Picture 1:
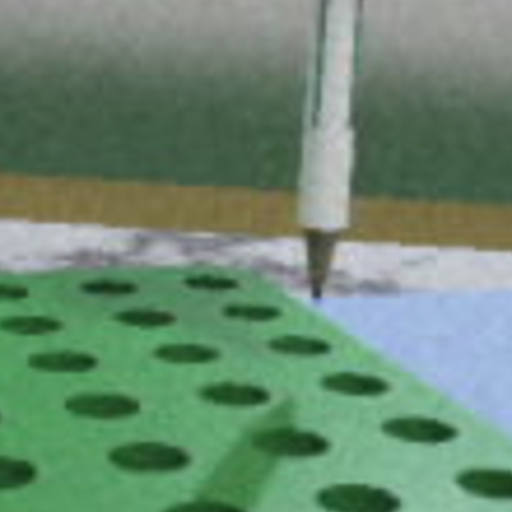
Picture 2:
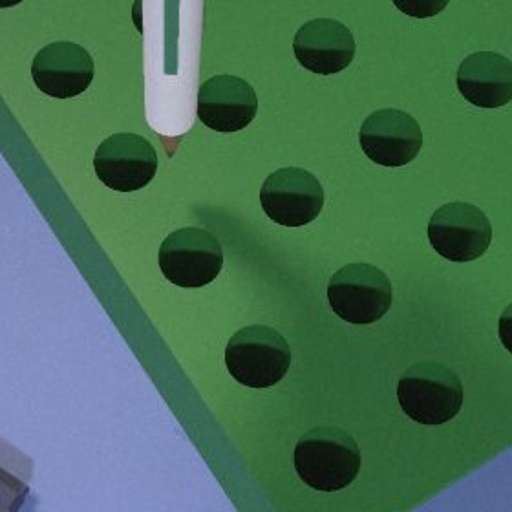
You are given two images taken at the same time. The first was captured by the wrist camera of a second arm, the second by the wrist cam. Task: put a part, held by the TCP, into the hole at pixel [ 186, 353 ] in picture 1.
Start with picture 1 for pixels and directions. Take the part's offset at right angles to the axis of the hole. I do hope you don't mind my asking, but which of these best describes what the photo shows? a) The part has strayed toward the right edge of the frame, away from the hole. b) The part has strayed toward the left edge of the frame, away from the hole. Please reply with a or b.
a
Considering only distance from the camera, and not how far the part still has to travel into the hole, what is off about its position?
It is too close to the camera
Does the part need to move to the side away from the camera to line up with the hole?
Yes
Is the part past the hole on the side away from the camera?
No
